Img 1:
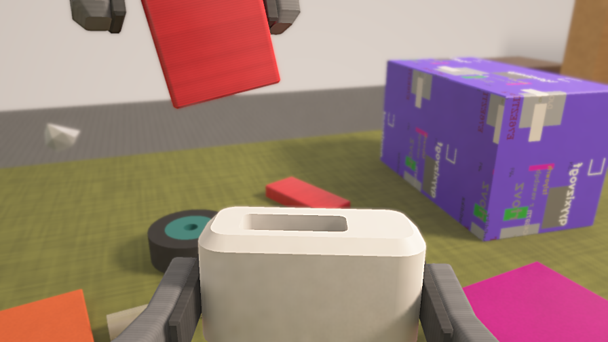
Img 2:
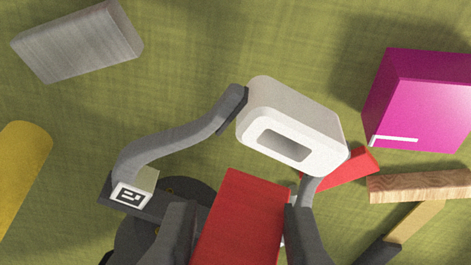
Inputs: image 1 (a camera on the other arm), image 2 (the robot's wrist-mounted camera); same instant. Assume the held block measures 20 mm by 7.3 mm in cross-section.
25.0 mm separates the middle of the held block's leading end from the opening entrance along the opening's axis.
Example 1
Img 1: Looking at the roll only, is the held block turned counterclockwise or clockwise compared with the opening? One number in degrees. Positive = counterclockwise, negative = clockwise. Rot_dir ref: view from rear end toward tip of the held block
18.2
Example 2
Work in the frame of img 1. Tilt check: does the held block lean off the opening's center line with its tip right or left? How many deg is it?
13.2° right
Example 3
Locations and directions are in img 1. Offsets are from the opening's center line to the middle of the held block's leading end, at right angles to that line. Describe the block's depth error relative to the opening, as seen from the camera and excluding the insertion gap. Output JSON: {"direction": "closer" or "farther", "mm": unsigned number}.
{"direction": "farther", "mm": 2.0}
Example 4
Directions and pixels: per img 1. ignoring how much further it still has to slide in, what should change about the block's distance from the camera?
make it closer
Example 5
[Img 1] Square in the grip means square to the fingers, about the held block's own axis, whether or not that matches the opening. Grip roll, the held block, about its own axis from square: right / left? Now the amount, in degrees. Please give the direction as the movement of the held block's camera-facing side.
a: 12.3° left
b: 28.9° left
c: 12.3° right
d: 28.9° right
a
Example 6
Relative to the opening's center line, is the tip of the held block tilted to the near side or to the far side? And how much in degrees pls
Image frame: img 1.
1.2° to the far side
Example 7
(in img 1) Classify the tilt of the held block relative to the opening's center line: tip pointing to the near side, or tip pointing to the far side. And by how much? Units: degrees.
1.2° to the far side
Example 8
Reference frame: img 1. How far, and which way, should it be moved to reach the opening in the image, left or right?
12.5 mm right
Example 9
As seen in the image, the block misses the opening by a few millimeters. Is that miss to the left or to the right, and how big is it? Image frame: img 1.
To the left, 12.5 mm
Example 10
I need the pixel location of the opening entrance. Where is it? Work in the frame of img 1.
(293, 222)
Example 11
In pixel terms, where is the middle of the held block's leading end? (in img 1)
(227, 94)
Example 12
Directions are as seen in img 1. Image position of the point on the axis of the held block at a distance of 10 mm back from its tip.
(212, 39)
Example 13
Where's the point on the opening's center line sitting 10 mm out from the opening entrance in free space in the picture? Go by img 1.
(294, 174)
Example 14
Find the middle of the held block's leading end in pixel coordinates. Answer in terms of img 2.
(256, 184)
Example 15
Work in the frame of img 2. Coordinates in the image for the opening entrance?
(284, 146)
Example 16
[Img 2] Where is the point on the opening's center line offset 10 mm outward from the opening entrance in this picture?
(286, 165)
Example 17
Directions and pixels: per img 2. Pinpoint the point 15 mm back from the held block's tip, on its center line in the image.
(245, 222)
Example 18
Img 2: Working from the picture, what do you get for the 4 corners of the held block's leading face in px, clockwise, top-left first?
(229, 167), (289, 188), (283, 201), (225, 181)
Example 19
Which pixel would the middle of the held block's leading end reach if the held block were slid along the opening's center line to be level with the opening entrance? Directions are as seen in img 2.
(256, 131)
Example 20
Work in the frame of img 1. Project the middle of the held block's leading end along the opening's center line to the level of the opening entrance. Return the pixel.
(230, 219)
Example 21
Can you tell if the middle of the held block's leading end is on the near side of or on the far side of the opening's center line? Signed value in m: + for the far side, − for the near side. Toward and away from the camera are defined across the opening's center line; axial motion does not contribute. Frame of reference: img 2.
-0.0080
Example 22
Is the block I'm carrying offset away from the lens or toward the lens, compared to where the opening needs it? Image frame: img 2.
It's offset toward the lens.
